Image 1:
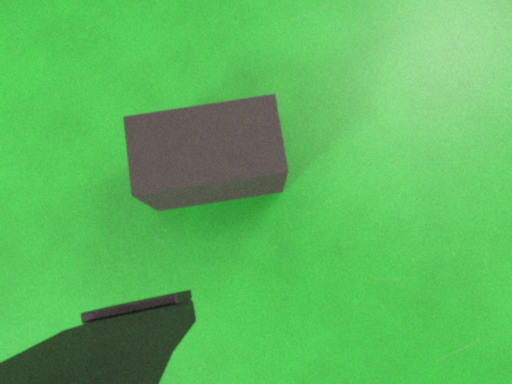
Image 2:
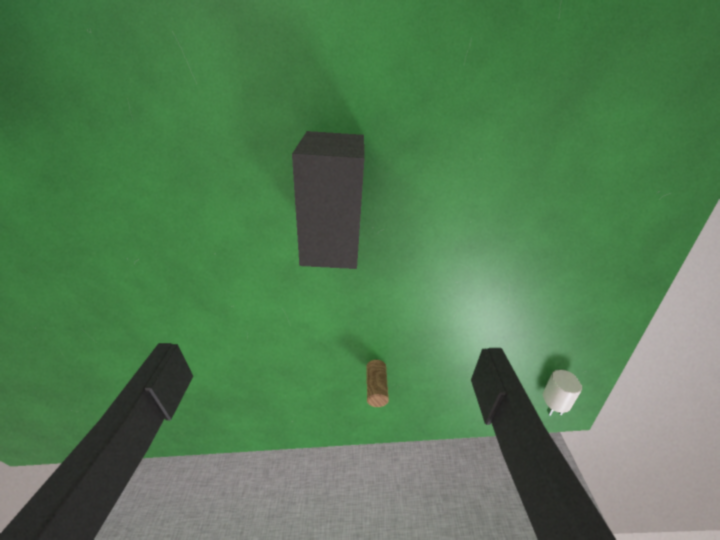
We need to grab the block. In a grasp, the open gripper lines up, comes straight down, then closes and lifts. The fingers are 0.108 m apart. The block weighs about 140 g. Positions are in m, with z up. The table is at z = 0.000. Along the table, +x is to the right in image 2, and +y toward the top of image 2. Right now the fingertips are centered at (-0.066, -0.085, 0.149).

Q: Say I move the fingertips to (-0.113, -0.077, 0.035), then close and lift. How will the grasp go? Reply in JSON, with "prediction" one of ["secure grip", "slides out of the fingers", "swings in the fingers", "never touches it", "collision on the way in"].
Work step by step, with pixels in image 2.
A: Open fingertips: (191, 210) and (356, 212)
Their height above the table: 0.035 m
Way in: a finger hits the block at (358, 212).
Answer: {"prediction": "collision on the way in"}

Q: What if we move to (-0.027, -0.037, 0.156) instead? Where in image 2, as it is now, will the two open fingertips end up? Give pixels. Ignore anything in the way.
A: (262, 267) and (669, 273)

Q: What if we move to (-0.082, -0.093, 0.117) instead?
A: (189, 315) and (417, 318)

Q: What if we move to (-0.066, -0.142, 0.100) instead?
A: (254, 355) and (431, 357)

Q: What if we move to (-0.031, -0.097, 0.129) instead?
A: (294, 342) and (534, 345)
